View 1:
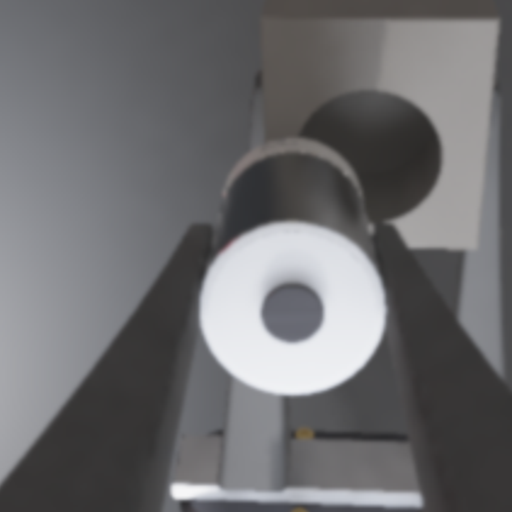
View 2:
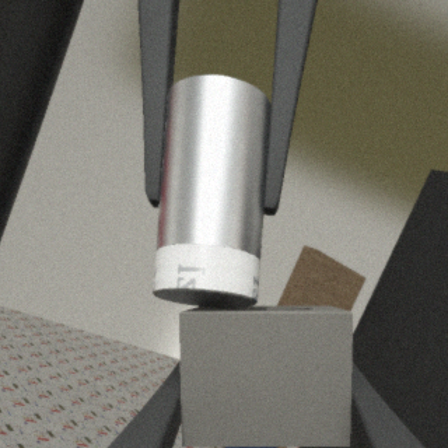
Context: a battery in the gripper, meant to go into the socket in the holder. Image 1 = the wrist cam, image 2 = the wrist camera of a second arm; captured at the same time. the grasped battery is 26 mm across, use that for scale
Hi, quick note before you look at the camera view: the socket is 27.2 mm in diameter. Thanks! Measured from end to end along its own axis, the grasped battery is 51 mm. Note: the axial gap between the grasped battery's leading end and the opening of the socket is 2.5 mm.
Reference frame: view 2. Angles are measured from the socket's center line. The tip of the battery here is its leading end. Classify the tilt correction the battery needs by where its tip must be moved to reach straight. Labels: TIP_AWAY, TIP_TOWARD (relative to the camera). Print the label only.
TIP_AWAY
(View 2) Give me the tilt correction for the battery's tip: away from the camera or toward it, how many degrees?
Away from the camera, 11°
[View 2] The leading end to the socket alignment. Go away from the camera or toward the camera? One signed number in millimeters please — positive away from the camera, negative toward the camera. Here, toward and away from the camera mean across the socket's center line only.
7.7
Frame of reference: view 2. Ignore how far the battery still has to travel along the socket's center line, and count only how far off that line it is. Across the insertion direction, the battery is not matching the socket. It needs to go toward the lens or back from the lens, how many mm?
Back from the lens, 7.7 mm.
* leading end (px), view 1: (292, 205)
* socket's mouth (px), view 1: (368, 159)
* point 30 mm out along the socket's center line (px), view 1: (367, 241)
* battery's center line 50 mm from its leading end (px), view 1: (292, 311)
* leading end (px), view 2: (205, 299)
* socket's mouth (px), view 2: (261, 308)
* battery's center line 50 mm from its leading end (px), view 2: (219, 102)
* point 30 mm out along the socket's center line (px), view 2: (261, 190)
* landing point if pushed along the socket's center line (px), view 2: (205, 310)
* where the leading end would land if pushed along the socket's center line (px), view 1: (293, 199)
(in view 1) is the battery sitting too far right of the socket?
no
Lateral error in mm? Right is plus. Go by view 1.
-13.3 mm
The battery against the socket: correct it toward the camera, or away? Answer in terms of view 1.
toward the camera
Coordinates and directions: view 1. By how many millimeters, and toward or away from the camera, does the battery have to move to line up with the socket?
9.4 mm toward the camera.
